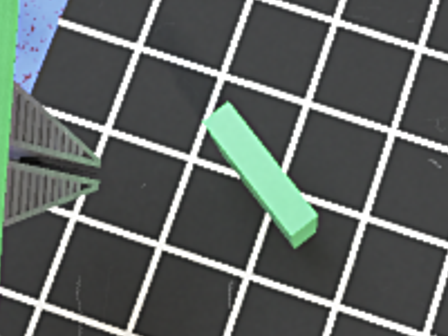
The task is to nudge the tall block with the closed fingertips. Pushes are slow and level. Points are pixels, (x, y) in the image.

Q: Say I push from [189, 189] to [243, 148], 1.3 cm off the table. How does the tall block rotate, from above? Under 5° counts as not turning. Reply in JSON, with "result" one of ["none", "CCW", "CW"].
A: {"result": "CW"}
